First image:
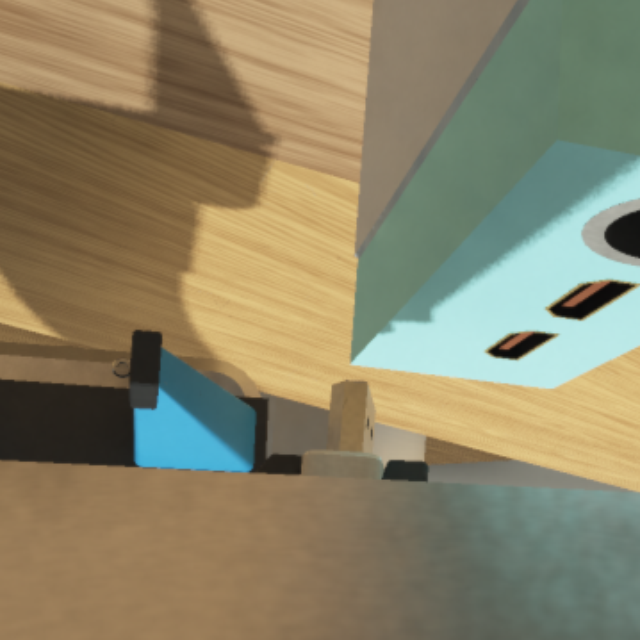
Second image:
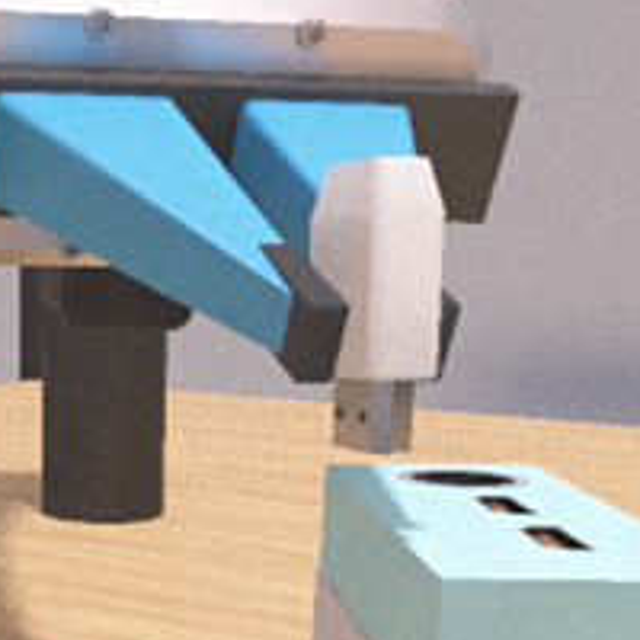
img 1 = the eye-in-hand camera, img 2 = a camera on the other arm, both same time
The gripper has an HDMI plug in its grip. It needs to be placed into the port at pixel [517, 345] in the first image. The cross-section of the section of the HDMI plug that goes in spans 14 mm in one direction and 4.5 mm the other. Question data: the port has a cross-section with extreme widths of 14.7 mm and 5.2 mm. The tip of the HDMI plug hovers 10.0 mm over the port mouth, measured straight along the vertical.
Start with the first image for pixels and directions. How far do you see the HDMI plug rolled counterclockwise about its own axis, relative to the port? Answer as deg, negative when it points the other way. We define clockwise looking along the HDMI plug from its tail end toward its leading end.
+16.8
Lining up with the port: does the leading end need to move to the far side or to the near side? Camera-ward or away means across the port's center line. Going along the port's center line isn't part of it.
far side
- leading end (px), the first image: (354, 394)
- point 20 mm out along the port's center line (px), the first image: (510, 491)
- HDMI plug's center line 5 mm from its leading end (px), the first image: (351, 433)
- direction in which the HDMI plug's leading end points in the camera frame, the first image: [0.06, -0.97, 0.22]
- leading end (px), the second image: (366, 449)
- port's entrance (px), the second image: (553, 537)
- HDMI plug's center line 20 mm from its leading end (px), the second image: (372, 282)
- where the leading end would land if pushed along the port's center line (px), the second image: (361, 530)
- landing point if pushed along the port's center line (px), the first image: (359, 316)
